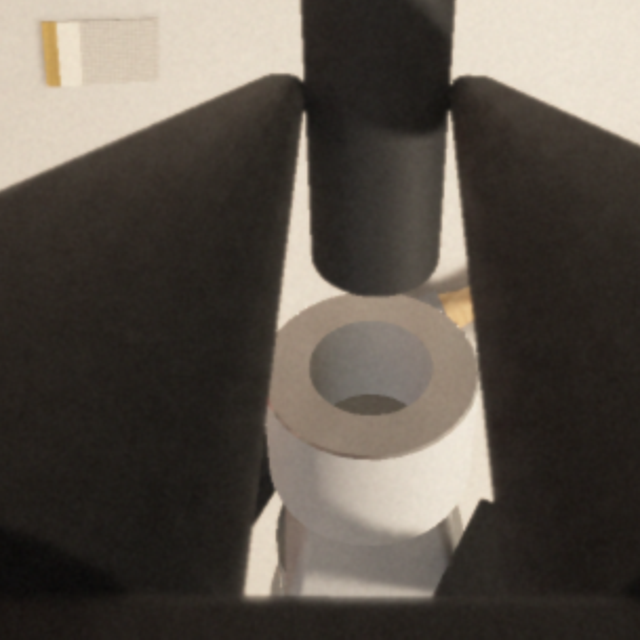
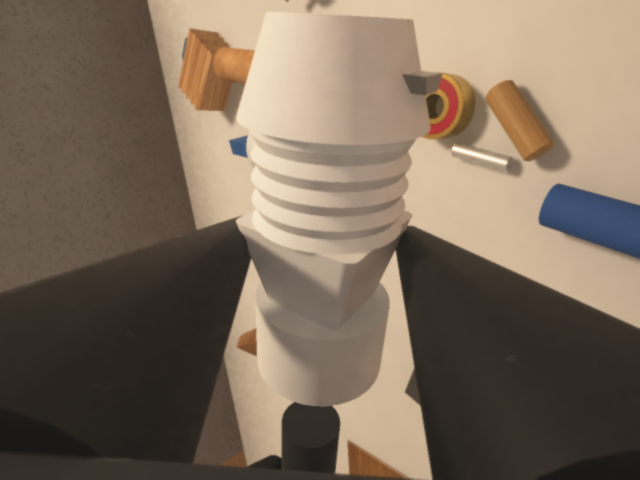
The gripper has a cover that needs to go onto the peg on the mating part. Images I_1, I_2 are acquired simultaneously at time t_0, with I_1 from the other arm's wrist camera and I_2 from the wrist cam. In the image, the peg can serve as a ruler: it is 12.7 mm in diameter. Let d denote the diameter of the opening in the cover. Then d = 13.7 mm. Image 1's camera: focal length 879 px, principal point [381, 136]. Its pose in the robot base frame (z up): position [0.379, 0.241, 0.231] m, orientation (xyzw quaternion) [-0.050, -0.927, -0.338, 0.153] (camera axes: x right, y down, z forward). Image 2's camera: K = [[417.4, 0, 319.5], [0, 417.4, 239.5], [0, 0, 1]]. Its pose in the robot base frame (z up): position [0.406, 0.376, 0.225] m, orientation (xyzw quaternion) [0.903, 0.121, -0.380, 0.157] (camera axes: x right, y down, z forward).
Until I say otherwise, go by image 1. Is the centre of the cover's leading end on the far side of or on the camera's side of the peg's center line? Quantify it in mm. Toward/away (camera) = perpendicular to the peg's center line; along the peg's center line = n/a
far side, 1.2 mm

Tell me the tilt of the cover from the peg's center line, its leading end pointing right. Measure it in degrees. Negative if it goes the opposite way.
0
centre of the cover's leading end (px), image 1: [370, 365]
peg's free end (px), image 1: [375, 252]
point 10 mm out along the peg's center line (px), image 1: [374, 324]
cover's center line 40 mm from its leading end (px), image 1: [369, 568]
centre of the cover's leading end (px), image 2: [319, 357]
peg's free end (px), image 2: [311, 421]
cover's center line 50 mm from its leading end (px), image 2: [334, 93]
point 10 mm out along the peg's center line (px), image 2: [312, 388]
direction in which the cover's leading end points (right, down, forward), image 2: [-0.05, 0.88, 0.47]
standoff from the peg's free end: 17.6 mm
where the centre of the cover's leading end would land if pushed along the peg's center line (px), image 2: [315, 417]
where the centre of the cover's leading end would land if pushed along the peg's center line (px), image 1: [371, 244]

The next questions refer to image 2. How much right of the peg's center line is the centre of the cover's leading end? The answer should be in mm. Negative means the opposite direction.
+0.9

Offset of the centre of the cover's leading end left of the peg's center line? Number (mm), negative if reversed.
-0.9
